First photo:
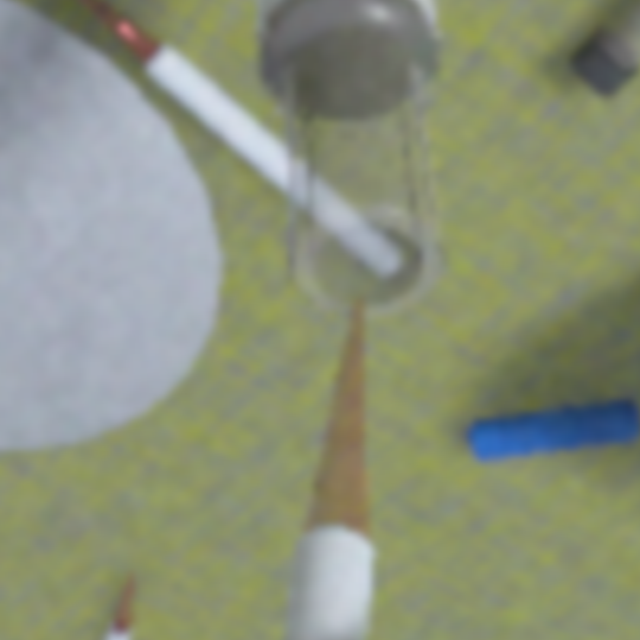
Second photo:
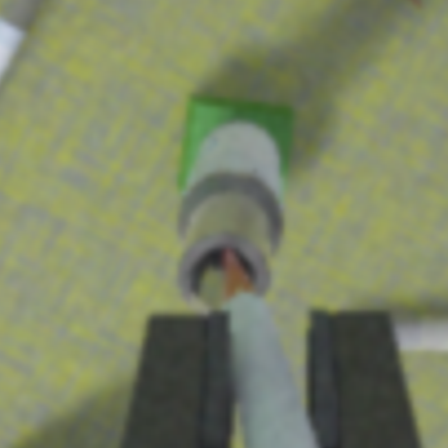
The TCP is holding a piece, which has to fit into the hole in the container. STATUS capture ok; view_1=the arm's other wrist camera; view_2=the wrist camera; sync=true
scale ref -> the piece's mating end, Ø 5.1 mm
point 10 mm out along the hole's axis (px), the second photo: [220, 300]
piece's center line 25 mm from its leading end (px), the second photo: [242, 307]
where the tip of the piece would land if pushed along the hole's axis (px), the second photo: [227, 250]
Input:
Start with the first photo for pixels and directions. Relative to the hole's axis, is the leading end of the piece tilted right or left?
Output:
right
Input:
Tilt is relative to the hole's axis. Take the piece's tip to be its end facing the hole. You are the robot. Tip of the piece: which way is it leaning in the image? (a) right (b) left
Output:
a
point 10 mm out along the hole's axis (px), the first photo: [373, 346]
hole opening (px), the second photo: [223, 278]
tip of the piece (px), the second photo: [227, 251]
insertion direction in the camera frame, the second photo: [0.06, -0.21, 0.98]
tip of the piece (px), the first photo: [358, 302]
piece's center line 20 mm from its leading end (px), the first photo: [342, 469]
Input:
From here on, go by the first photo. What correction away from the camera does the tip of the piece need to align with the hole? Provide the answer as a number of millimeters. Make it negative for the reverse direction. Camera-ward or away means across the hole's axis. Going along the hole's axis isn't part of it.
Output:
-4
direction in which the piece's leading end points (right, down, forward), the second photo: [-0.05, -0.22, 0.98]
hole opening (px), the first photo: [367, 266]
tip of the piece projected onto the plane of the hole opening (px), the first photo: [357, 301]
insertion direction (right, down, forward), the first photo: [0.03, -0.78, 0.63]
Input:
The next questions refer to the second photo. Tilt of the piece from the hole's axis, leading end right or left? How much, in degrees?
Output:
6° left
